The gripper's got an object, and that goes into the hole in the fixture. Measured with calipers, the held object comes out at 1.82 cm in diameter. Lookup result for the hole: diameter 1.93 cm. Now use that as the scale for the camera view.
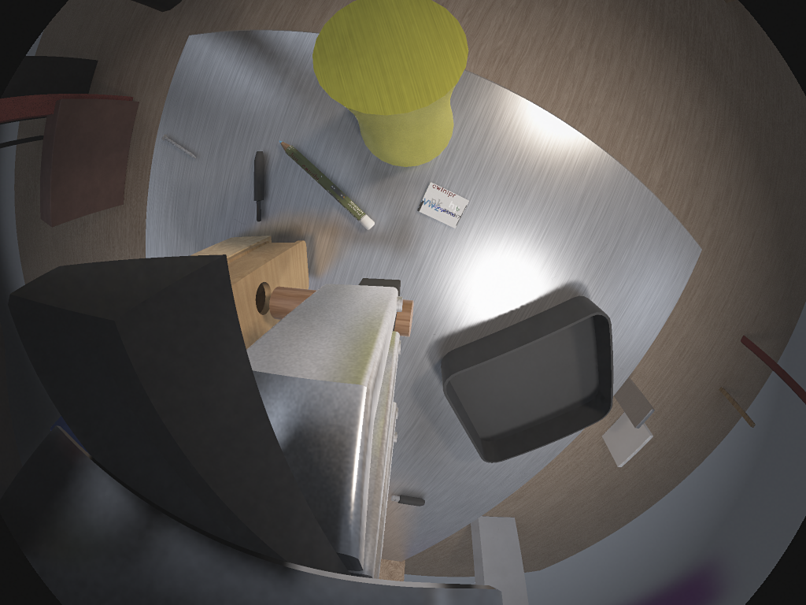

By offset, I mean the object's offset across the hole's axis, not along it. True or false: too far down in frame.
True
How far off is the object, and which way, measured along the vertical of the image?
2.0 mm toward the bottom
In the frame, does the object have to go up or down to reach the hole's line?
It has to go up in the frame.
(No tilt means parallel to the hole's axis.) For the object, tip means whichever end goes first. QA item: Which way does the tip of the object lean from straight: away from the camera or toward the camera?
The tip leans 3° away from the camera.
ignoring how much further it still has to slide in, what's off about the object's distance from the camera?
it's too close
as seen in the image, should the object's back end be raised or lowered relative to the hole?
it should be raised.
